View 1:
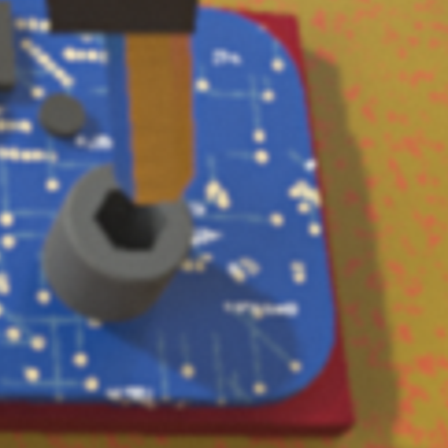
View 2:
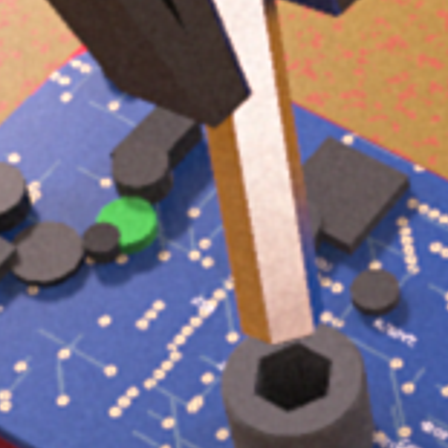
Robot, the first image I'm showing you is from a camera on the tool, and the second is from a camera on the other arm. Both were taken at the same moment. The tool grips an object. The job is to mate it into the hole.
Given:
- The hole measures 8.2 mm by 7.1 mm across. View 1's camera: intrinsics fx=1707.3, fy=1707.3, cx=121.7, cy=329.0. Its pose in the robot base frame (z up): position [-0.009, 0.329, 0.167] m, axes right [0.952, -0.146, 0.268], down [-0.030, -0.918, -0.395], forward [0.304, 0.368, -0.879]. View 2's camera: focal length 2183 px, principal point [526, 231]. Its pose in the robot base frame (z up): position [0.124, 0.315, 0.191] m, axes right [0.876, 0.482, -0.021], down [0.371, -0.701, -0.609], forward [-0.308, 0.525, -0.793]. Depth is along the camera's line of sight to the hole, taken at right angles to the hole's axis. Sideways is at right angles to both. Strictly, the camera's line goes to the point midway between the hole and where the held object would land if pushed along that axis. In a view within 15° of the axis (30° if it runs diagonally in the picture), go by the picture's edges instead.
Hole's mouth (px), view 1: [131, 220]
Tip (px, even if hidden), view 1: [154, 181]
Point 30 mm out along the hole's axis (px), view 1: [224, 65]
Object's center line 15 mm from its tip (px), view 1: [148, 64]
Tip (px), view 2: [284, 326]
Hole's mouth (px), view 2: [293, 377]
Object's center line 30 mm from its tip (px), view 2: [234, 27]
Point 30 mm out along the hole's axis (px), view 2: [255, 180]
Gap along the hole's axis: 8.4 mm
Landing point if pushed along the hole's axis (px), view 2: [293, 377]
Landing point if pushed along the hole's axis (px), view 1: [131, 220]

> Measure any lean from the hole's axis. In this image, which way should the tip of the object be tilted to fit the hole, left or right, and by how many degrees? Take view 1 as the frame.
Left, 23.8 degrees

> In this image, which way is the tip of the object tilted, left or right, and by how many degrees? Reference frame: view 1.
Right, 23.8 degrees

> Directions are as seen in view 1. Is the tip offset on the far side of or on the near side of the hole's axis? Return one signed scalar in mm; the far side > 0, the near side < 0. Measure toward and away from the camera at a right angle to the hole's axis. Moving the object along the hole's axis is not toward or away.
0.0

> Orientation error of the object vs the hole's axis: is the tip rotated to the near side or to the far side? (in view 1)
Near side
